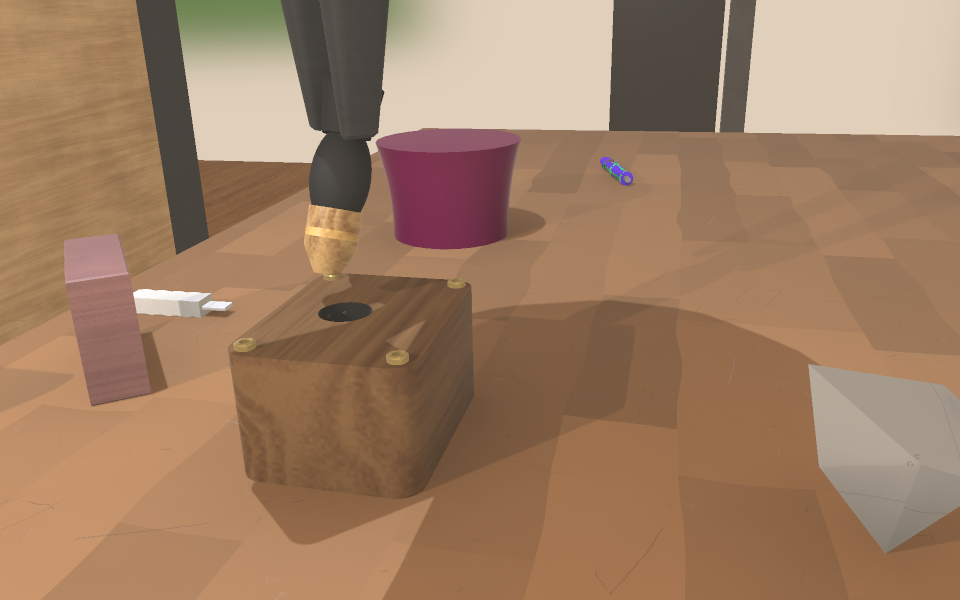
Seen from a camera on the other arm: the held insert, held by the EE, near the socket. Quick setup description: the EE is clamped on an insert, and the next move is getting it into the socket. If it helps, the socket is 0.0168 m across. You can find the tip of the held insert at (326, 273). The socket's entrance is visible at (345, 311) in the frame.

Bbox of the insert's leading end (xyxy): [313, 271, 339, 275]
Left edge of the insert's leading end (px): (313, 271)
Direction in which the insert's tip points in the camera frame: [-0.16, 0.99, 0.06]
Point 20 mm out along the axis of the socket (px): (340, 249)
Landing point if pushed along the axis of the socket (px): (329, 305)
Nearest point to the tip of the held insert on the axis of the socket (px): (342, 279)
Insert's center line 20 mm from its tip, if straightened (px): (320, 211)
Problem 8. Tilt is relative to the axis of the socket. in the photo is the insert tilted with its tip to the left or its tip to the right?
left
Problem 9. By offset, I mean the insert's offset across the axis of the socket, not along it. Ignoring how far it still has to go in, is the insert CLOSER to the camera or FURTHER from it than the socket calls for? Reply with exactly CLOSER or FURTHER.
FURTHER
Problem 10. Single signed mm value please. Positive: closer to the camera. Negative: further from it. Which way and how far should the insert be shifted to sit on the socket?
7.2
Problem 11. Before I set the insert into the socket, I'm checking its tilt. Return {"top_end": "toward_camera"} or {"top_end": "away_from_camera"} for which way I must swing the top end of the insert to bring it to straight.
{"top_end": "toward_camera"}
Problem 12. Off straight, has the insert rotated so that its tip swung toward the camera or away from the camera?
Toward the camera
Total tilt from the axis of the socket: 20°
